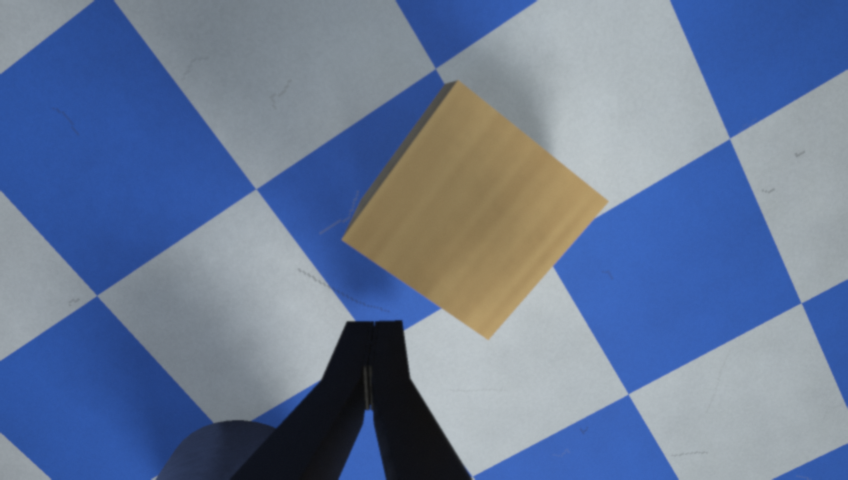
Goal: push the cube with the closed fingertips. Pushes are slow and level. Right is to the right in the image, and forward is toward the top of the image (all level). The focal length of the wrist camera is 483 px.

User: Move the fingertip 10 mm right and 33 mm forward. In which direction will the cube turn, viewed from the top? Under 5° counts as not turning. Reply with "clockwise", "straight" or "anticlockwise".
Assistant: clockwise

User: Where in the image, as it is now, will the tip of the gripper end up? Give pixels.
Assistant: [414, 206]

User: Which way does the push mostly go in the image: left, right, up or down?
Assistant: up

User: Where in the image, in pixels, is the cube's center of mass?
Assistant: [464, 200]

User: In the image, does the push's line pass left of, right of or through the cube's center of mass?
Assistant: Left of it

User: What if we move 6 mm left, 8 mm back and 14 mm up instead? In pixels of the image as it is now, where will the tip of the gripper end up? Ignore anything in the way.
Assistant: [343, 407]

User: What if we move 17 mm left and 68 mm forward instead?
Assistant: [281, 37]
